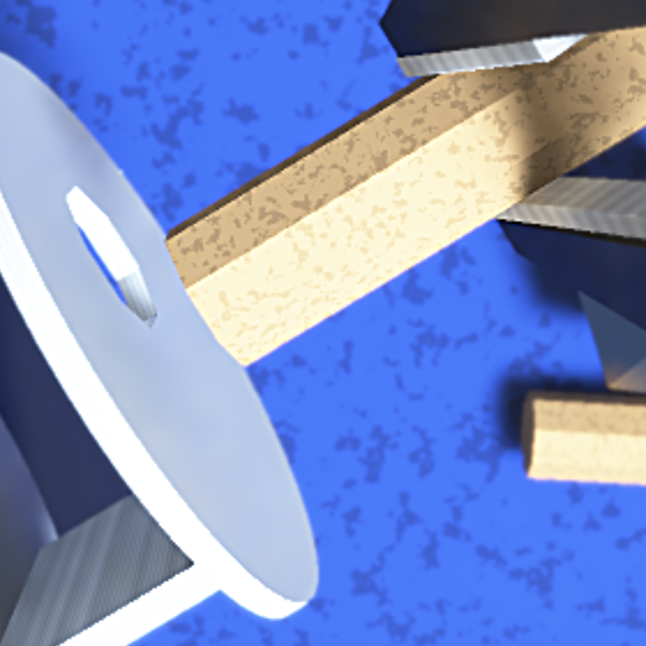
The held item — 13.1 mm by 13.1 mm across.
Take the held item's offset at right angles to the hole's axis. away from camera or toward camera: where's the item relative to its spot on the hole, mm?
toward camera, 13.1 mm
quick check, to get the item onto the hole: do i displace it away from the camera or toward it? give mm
away from the camera, 13.1 mm
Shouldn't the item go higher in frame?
Yes
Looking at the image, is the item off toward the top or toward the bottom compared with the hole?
It's off toward the bottom of the image.
